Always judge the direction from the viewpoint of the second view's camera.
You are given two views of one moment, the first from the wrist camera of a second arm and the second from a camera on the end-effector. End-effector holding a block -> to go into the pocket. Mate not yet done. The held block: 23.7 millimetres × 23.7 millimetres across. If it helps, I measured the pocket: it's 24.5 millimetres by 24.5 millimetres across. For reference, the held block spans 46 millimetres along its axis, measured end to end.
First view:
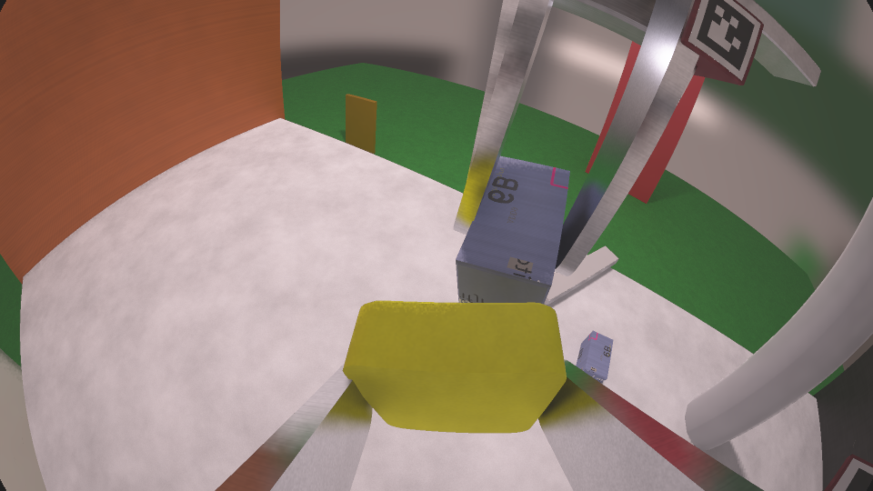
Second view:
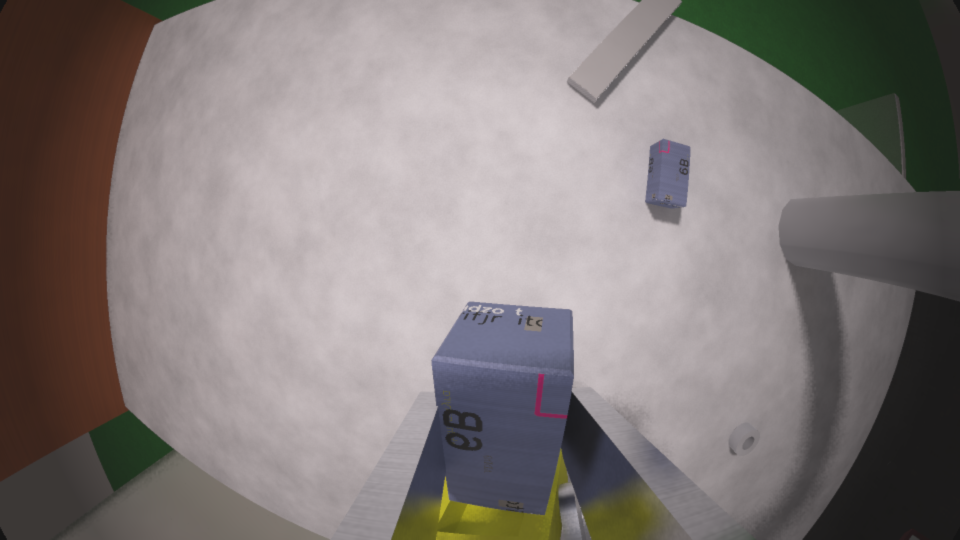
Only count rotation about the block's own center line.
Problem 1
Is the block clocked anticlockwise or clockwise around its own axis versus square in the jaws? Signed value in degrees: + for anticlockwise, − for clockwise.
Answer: -13
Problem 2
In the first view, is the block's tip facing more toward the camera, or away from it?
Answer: toward
